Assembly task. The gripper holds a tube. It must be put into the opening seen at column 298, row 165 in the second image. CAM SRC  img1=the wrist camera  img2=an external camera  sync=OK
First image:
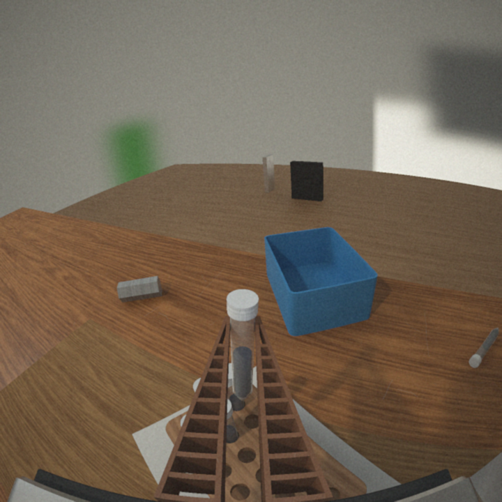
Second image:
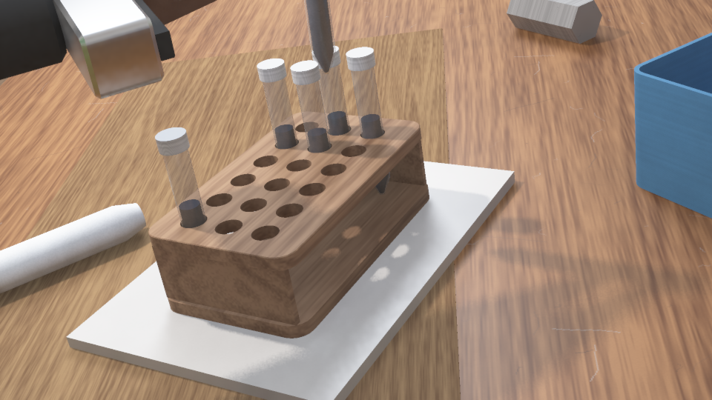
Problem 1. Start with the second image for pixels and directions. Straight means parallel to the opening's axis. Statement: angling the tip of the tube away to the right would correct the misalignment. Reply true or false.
true

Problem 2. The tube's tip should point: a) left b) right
b

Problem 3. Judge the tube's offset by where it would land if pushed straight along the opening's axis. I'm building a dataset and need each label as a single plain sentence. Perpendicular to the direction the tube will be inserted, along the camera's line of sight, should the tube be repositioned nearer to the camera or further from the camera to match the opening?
It should be repositioned nearer to the camera.

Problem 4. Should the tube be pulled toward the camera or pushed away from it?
pulled

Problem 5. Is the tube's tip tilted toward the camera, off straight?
No.

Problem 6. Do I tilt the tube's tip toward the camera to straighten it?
Yes.
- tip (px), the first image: (242, 398)
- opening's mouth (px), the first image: (246, 455)
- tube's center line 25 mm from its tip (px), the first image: (242, 375)
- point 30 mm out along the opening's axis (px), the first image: (242, 438)
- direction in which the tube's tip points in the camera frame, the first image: [-0.02, 0.89, 0.45]
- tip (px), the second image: (326, 72)
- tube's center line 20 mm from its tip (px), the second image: (321, 35)
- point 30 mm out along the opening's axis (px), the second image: (287, 110)
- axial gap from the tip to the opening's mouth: 44 mm
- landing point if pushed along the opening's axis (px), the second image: (340, 152)
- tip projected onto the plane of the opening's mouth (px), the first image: (248, 428)

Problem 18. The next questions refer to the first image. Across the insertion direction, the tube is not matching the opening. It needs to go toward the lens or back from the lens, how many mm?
Toward the lens, 22 mm.
